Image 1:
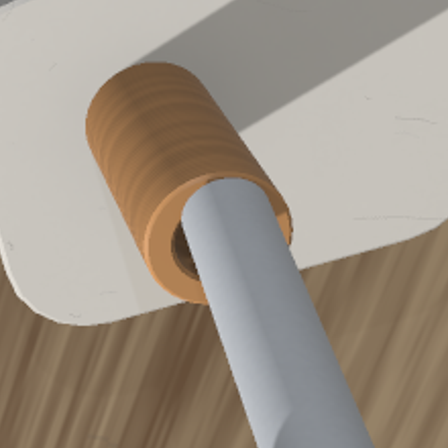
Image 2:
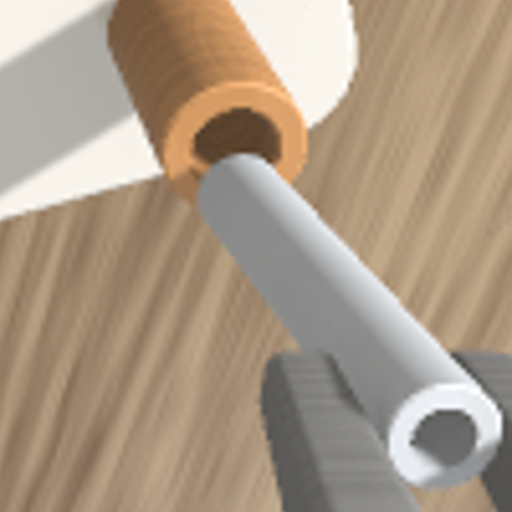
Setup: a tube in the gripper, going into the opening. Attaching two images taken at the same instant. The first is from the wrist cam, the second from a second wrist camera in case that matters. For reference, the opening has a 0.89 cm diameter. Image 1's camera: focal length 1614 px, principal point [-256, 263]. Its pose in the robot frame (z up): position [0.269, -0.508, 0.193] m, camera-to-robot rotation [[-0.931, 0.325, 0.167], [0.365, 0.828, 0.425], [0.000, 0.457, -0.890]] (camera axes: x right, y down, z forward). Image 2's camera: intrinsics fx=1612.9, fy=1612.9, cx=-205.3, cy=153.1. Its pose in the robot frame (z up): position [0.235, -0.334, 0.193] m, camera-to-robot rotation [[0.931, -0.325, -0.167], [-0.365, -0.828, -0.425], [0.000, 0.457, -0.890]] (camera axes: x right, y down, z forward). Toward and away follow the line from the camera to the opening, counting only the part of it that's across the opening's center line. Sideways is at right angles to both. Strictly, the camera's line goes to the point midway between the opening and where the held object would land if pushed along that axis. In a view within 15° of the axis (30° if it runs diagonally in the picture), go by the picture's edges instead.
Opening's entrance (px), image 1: [219, 241]
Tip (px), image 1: [225, 214]
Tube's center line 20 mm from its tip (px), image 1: [273, 338]
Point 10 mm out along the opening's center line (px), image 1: [245, 286]
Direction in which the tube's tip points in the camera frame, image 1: [0.03, -0.59, 0.81]
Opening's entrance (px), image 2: [234, 150]
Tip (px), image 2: [239, 194]
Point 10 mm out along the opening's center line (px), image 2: [259, 196]
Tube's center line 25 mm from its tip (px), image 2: [319, 290]
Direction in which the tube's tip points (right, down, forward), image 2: [-0.03, -0.32, 0.95]
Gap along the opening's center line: 2.1 mm
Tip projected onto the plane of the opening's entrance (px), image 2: [234, 184]
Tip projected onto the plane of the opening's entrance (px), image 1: [220, 205]
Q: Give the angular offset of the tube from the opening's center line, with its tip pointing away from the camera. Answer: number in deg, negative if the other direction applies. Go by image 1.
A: -6
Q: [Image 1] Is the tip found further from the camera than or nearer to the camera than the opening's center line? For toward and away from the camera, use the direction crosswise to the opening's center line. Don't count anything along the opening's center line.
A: Nearer
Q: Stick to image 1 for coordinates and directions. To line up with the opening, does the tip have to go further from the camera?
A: Yes
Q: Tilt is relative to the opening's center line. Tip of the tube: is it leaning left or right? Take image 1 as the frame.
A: Right.
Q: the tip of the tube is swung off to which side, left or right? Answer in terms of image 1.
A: right
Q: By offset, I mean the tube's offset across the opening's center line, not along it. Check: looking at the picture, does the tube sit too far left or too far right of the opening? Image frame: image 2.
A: Too far left
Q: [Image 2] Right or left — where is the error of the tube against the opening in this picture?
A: Left
